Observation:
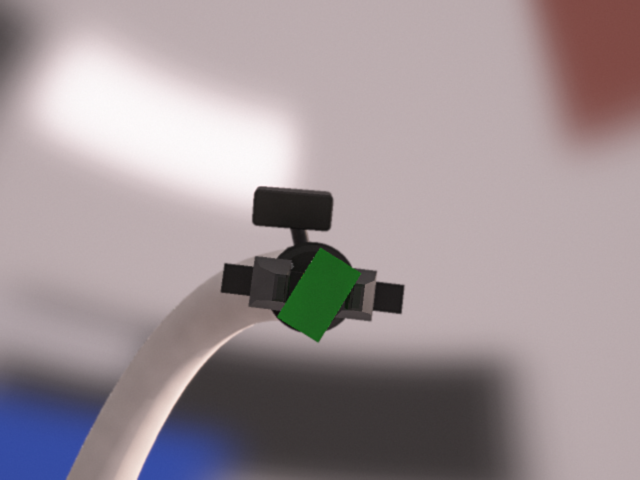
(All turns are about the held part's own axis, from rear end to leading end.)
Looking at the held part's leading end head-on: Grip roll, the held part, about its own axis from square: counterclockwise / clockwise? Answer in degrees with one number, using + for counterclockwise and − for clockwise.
-25
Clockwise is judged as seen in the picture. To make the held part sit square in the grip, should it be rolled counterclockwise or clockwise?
counterclockwise
